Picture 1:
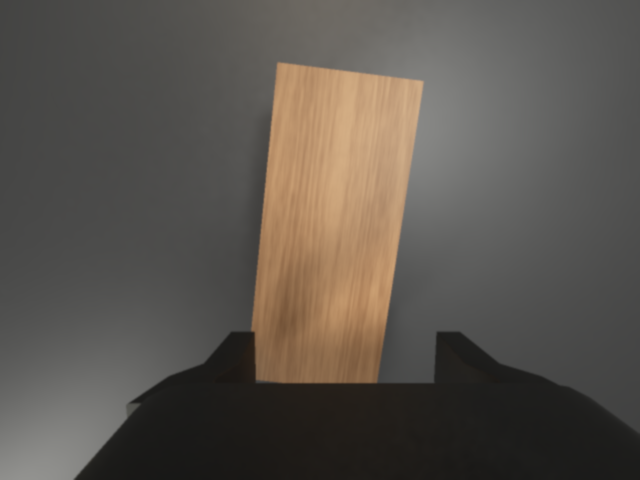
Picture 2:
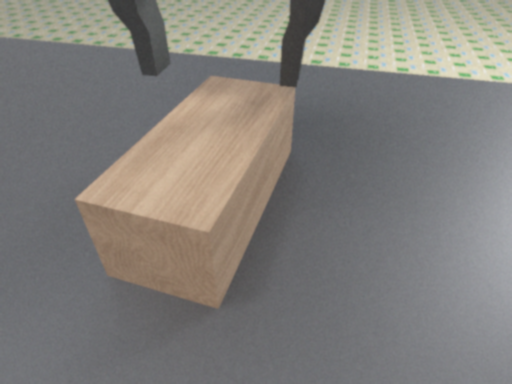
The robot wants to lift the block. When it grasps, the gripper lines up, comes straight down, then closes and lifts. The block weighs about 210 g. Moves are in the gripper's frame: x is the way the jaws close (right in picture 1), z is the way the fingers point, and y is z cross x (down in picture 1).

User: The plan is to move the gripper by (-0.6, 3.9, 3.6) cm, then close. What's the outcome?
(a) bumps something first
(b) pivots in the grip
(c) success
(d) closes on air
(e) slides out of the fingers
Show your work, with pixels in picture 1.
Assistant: Open fingertips: (260, 392) and (395, 392)
Their height above the table: 2.3 cm
Way in: clear.
Between the pads: nothing. They close 0.5 cm to the side of it.
Answer: d

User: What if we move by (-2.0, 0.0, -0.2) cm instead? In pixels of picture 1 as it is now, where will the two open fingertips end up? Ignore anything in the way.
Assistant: (204, 359) and (386, 359)

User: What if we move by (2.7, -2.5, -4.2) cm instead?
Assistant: (327, 347) and (611, 348)

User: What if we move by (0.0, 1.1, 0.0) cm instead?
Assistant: (256, 382) and (433, 382)

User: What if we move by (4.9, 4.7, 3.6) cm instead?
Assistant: (365, 406) and (499, 406)

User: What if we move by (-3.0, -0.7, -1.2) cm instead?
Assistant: (162, 355) and (363, 355)

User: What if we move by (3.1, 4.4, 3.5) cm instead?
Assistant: (331, 402) and (466, 403)

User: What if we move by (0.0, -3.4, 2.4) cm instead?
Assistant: (264, 260) and (419, 260)
